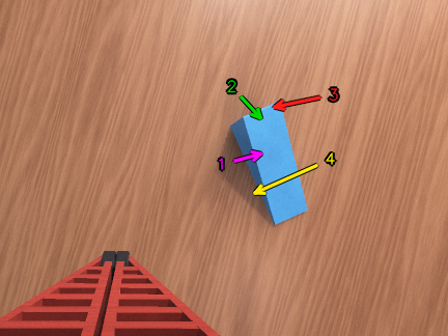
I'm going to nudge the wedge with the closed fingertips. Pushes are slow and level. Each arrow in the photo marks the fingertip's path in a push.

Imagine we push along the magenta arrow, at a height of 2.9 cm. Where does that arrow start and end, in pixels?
From (235, 160) to (260, 153)

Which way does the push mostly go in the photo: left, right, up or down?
right

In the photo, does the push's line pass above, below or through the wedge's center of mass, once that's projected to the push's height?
Through it

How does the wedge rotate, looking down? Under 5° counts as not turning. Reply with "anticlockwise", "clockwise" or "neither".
neither
